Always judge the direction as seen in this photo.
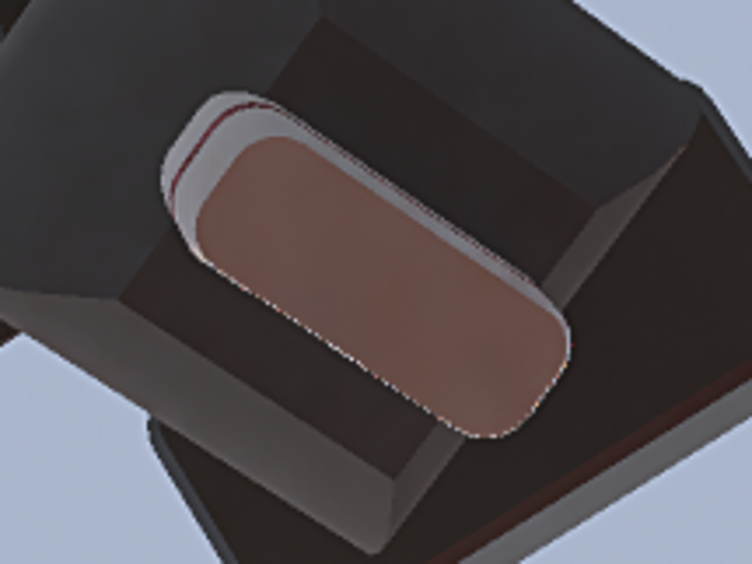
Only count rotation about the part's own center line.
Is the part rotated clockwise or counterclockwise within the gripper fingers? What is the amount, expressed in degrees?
22.1° counterclockwise
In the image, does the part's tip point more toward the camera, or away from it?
Toward
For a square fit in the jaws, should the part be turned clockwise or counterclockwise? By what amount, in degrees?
22.1° clockwise
